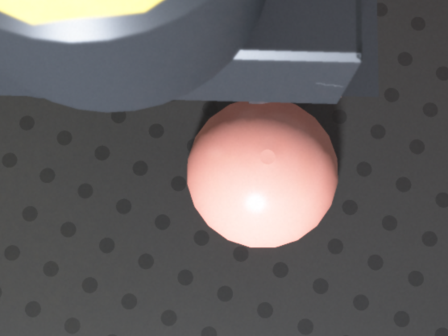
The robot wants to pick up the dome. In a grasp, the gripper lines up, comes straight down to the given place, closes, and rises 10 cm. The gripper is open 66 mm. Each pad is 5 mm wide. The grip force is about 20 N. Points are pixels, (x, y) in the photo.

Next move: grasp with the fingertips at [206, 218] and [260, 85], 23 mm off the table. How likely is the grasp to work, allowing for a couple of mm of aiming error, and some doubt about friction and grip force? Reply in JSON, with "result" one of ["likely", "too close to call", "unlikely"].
{"result": "unlikely"}
